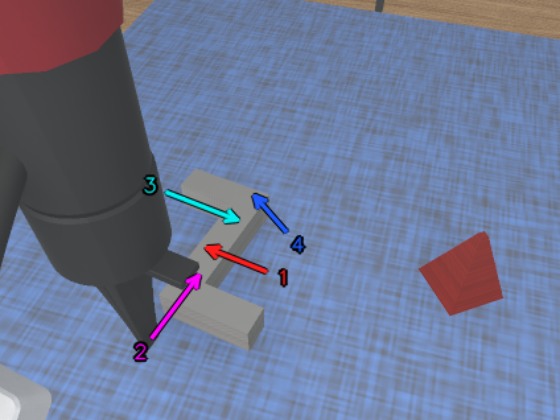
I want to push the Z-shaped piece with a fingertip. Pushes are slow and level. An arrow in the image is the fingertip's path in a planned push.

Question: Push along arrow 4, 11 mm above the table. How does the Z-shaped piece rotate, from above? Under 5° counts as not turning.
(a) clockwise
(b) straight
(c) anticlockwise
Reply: c
